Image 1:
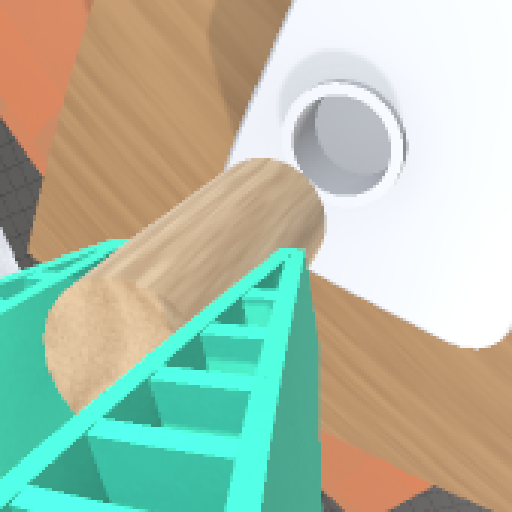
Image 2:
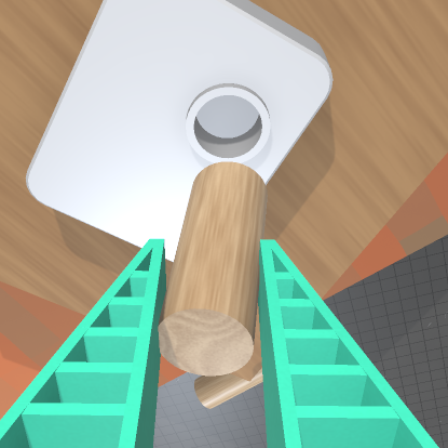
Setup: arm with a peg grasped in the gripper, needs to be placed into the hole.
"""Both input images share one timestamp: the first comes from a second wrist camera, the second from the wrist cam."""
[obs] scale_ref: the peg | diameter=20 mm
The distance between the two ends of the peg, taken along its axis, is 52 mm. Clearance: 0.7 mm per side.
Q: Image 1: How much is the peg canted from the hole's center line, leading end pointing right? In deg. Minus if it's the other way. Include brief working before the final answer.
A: Leading end at x=265, y=218
50 mm back along its center line: x=135, y=358
If it were straight, that would be at x=100, y=386
The difference has a component of 42.4 px right
At about 7.61 px/mm, that's 42.4 / 7.61 = 5.6 mm
Its rear end leans asin(5.6 / 50) = 6° that way, so its leading end points left
=> -6
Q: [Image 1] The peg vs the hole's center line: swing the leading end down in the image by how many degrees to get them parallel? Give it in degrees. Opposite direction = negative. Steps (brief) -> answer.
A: Leading end at x=265, y=218
50 mm back along its center line: x=135, y=358
If it were straight, that would be at x=100, y=386
The difference has a component of 32.2 px up in the image
At about 8.41 px/mm, that's 32.2 / 8.41 = 3.8 mm
Its rear end leans asin(3.8 / 50) = 4° that way, so its leading end points down in the image
=> -4
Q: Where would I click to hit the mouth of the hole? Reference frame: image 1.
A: x=340, y=146
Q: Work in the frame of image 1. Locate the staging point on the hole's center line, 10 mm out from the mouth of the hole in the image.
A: x=325, y=160
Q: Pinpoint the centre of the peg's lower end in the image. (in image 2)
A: x=229, y=194
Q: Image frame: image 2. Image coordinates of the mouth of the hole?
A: x=227, y=127
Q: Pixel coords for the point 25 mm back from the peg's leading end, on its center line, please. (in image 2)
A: x=218, y=255
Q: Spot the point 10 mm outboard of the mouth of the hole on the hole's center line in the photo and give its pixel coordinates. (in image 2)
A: x=228, y=141
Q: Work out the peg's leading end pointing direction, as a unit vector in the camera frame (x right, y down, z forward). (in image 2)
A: [0.12, -0.64, 0.76]
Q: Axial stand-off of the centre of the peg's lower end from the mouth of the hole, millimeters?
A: 40.5 mm
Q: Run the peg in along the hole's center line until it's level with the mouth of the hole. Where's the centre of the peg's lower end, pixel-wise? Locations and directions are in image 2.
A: x=227, y=127
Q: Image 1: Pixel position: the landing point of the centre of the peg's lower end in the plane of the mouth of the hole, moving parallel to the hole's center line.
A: x=341, y=146
